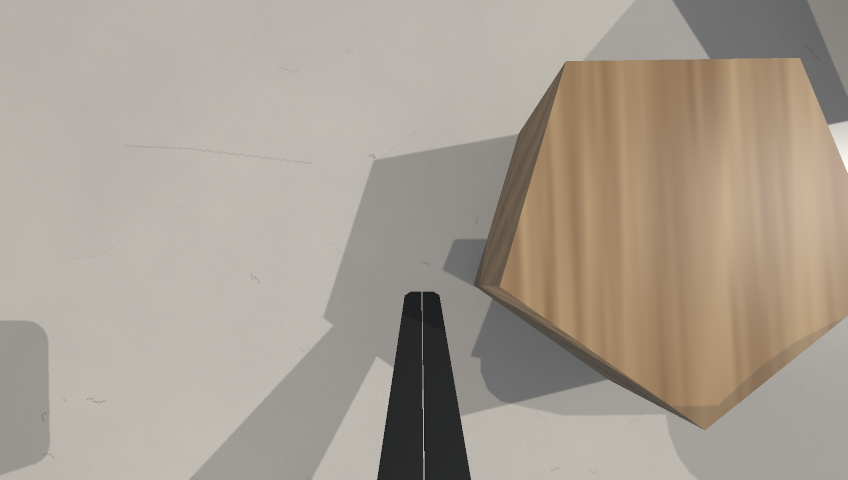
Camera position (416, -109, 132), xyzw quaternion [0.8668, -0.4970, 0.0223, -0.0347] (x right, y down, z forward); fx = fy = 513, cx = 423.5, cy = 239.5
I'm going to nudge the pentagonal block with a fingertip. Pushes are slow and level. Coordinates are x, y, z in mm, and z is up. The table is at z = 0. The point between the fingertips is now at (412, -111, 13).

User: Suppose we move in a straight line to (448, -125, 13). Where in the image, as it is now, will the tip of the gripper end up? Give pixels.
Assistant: (550, 196)

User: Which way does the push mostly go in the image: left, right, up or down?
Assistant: right

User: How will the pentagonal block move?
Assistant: It slides, and turns clockwise by about 15° (seen from above).
